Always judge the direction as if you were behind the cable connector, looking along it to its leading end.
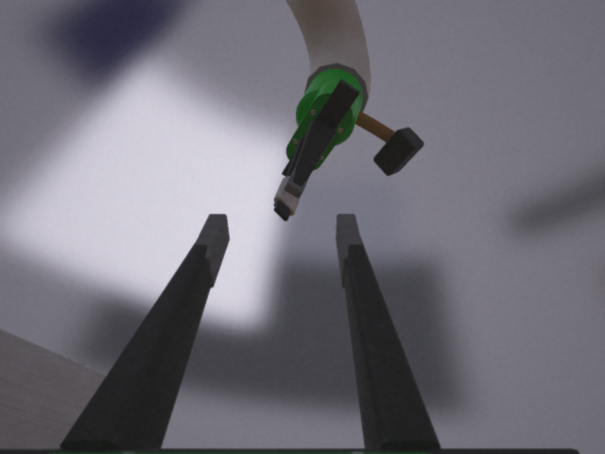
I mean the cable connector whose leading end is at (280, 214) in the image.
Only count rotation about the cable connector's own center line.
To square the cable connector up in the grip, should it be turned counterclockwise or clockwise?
clockwise
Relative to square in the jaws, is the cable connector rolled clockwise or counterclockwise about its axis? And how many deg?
counterclockwise, 22°
